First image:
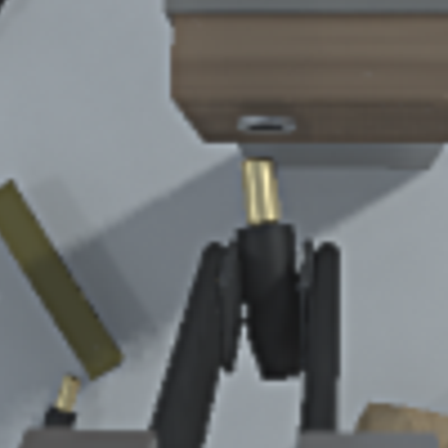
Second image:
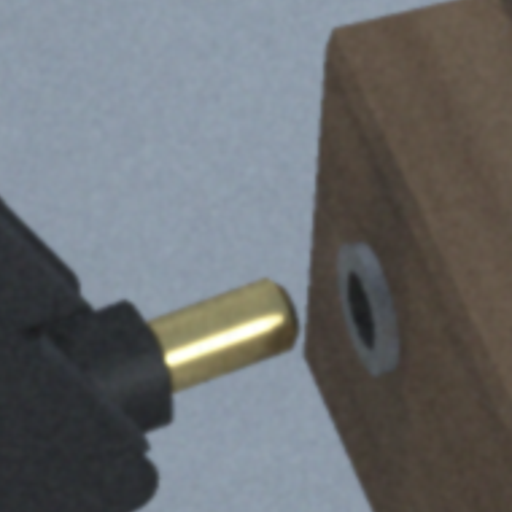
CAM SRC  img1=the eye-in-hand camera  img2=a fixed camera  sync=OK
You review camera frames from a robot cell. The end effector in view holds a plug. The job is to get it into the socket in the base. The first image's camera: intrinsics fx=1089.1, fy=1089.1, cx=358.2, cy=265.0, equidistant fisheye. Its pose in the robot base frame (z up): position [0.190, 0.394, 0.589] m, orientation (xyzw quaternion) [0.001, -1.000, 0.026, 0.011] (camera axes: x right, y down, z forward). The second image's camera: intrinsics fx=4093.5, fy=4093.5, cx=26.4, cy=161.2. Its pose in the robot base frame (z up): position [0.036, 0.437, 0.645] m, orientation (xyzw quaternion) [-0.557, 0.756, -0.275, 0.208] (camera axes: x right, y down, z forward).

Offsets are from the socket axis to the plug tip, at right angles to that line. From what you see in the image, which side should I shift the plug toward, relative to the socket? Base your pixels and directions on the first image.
The right

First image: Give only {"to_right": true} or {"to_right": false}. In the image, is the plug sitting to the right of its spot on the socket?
{"to_right": false}

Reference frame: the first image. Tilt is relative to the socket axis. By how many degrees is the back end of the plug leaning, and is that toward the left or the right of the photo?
7°, toward the right.

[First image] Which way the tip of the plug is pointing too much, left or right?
It points too much to the left.

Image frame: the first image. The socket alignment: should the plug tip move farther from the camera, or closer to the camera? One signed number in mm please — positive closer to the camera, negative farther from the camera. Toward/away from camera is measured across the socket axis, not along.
0
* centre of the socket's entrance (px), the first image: (266, 127)
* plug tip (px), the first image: (257, 158)
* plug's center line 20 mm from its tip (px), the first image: (270, 283)
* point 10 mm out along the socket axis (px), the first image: (265, 189)
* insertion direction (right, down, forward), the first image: [0.00, -1.00, 0.05]
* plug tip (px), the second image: (288, 310)
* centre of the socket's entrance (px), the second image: (361, 310)
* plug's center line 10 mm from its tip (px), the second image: (159, 357)
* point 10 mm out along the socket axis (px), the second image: (227, 343)
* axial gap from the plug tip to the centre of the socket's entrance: 5 mm
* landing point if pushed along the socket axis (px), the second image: (354, 293)
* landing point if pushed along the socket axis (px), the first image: (257, 127)

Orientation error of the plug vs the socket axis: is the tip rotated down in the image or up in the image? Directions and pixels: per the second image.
up
